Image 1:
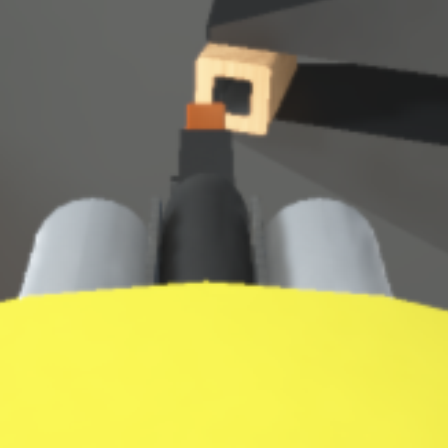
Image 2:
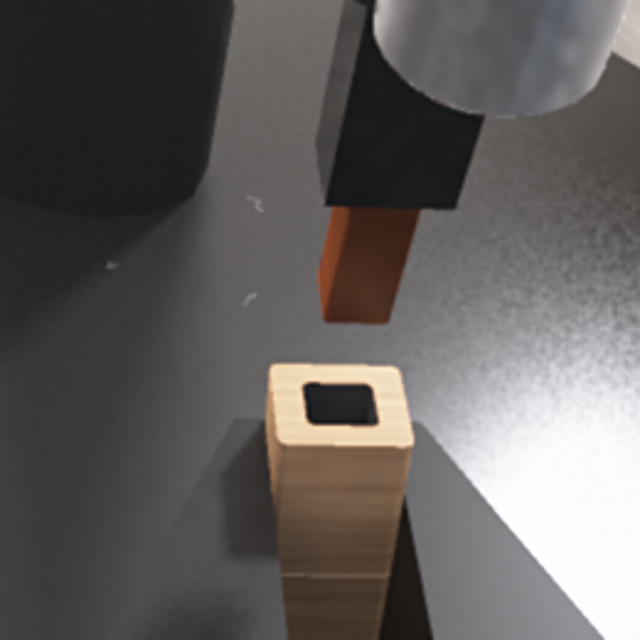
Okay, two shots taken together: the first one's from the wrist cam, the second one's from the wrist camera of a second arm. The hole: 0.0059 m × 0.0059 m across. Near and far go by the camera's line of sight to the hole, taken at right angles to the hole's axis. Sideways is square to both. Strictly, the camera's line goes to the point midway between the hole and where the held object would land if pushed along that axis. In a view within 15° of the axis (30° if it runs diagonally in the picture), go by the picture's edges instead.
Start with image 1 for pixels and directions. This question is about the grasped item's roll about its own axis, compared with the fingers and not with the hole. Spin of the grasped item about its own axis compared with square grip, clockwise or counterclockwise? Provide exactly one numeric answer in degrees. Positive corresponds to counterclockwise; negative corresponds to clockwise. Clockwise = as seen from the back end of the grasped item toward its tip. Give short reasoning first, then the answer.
Across its tip, its midline runs from [187, 120] to [225, 120]
Square in the fingers, that would run from [187, 120] to [225, 120]
So it's rolled about 0°
So: 0
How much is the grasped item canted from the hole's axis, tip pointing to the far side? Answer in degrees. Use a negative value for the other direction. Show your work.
Tip at [206, 120]
30 mm back along its center line: [206, 233]
If it were straight, that would be at [137, 235]
The difference has a component of 31.8 px to the near side
At about 7.47 px/mm, that's 31.8 / 7.47 = 4.3 mm
Its back end leans asin(4.3 / 30) = 8° that way, so its tip points to the far side
So: +8
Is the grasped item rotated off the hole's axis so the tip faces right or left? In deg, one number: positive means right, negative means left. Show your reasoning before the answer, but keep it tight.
Tip at [206, 120]
30 mm back along its center line: [206, 233]
If it were straight, that would be at [137, 235]
The difference has a component of 57.9 px right
At about 8.97 px/mm, that's 57.9 / 8.97 = 6.5 mm
Its back end leans asin(6.5 / 30) = 13° that way, so its tip points left
So: -13
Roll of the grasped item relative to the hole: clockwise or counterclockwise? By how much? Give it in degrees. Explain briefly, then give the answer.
Across its tip, its midline runs from [187, 120] to [225, 120]
Matched to the hole, that would run from [187, 119] to [225, 121]
So it's rolled about 2° counterclockwise
So: Counterclockwise, 2°
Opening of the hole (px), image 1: [231, 96]
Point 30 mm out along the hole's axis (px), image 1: [172, 199]
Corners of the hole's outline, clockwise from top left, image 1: [212, 74], [252, 80], [250, 117], [211, 111]
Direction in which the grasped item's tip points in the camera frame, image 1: [0.00, -0.26, 0.96]
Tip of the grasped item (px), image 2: [352, 300]
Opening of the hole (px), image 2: [340, 404]
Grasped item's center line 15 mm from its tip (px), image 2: [390, 152]
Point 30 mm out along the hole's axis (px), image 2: [389, 45]
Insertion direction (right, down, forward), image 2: [-0.04, 0.73, 0.68]
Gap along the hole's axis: 8.9 mm
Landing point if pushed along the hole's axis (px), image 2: [339, 393]
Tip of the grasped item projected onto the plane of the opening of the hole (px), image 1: [221, 93]
